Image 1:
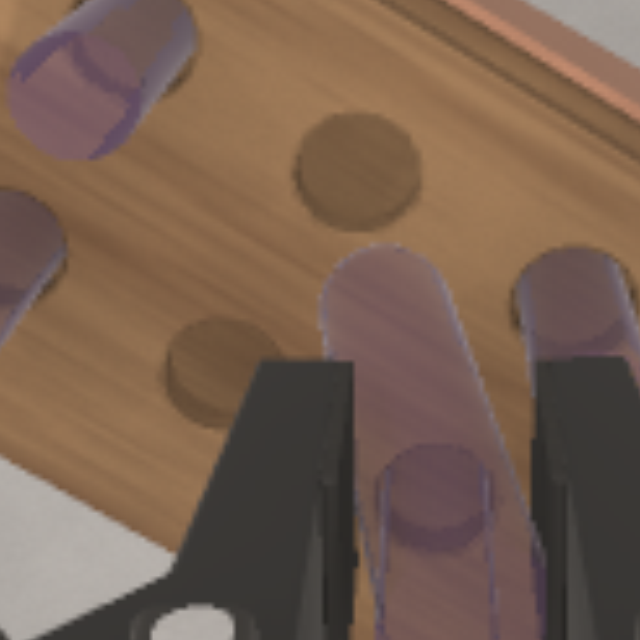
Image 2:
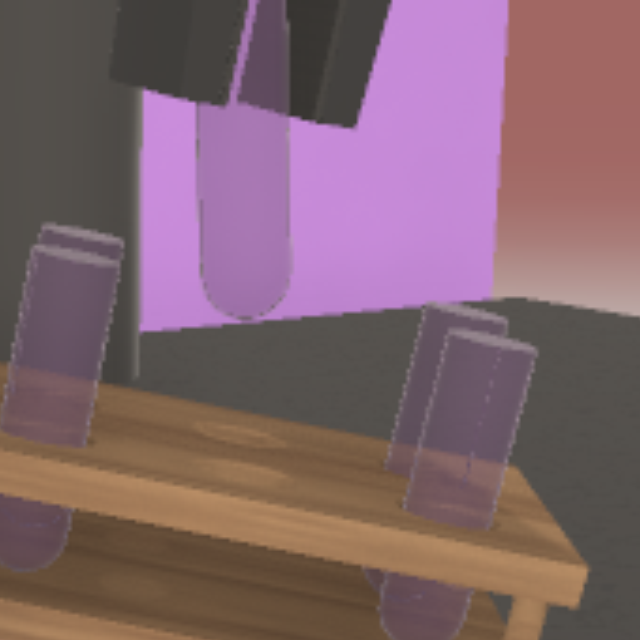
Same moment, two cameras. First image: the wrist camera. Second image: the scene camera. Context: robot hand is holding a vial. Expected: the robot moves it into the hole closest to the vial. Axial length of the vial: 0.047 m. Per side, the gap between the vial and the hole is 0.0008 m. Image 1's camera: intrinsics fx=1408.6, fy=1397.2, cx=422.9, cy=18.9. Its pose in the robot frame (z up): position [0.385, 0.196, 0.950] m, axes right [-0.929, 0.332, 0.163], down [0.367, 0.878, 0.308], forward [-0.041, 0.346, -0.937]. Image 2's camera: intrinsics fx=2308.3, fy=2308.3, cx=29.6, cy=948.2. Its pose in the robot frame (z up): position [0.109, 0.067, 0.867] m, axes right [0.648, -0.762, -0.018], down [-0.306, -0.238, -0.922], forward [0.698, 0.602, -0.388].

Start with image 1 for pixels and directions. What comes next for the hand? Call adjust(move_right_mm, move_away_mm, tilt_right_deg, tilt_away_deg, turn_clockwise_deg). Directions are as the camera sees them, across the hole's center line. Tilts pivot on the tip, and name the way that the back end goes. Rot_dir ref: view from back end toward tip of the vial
adjust(-3.7, -3.3, -12, -8, 0)
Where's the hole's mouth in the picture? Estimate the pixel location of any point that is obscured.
(357, 176)
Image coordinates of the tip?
(376, 277)
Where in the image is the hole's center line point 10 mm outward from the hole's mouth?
(352, 204)
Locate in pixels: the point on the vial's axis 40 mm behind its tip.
(451, 547)
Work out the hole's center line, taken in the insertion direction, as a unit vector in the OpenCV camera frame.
[0.01, -0.21, 0.98]
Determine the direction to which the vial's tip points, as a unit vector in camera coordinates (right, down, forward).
[-0.18, -0.36, 0.92]
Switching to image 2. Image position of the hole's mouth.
(245, 473)
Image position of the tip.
(246, 318)
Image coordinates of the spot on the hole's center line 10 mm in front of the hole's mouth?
(260, 406)
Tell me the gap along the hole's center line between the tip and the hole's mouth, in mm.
21.8 mm
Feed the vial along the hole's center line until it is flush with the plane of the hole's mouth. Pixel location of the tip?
(214, 465)
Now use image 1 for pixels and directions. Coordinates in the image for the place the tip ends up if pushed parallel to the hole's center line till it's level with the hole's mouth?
(383, 206)
